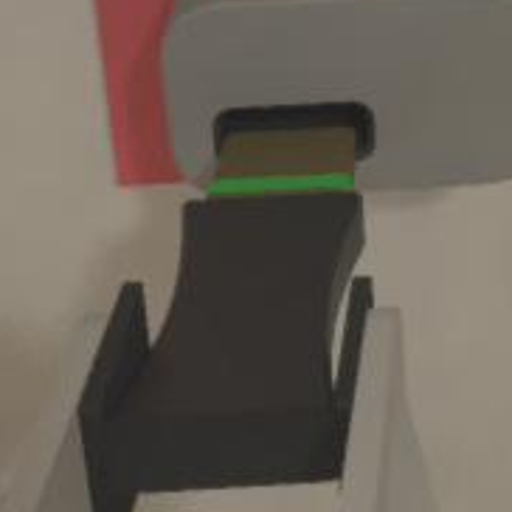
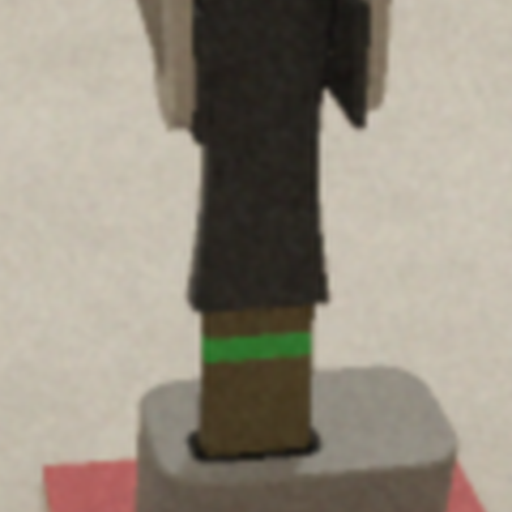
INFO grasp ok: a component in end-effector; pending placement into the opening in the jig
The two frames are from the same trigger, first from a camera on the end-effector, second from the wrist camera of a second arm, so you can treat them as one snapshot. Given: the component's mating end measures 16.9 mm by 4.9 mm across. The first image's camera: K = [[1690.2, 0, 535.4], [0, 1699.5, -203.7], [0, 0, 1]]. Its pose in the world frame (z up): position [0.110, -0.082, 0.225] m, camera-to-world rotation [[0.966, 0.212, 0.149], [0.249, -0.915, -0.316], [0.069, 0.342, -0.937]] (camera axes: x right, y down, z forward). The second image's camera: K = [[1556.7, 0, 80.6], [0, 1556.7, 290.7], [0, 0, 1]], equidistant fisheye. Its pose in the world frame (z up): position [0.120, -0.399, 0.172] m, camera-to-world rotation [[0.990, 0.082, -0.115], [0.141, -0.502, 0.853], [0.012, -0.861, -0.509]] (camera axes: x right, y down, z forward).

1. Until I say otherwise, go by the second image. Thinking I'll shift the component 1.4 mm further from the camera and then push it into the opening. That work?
Not yet. Swing the component's tail end 3° to the right and 9° nearer to the camera, pivoting on its leading end. Then make that move, and guide it straight in.
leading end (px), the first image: [292, 146]
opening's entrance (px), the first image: [294, 134]
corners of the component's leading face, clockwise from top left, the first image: [229, 133], [352, 126], [354, 160], [231, 166]
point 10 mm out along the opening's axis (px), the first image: [289, 177]
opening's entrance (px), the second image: [254, 442]
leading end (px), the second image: [254, 444]
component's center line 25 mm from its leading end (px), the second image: [257, 295]
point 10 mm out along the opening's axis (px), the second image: [259, 389]
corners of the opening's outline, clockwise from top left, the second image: [189, 433], [307, 424], [319, 451], [198, 461]
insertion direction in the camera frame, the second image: [-0.01, 0.86, 0.51]
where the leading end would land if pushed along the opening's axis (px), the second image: [254, 447]
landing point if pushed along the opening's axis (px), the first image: [292, 144]
